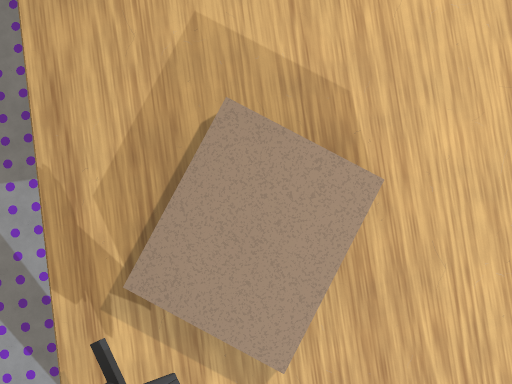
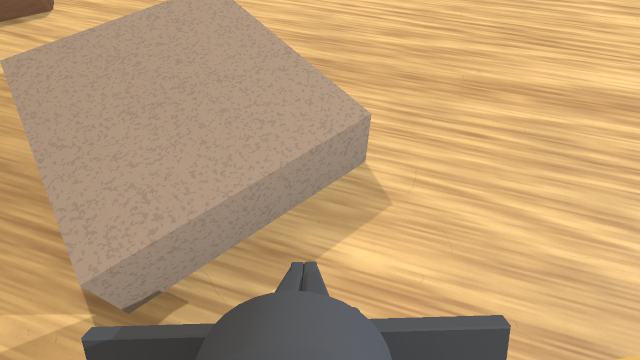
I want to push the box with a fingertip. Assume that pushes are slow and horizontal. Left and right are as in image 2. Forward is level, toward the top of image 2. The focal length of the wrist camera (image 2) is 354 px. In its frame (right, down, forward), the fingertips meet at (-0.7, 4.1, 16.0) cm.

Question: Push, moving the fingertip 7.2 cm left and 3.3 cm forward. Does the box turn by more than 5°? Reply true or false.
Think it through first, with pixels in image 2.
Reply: The push goes from (304, 270) to (164, 209).
In image 2, it goes mostly left.
The center of mass is at (181, 110). Projected to the push's height, it's at (172, 92).
The push's line passes below the center of mass.
Pushing left, below the center of mass, turns it clockwise.
Answer: true
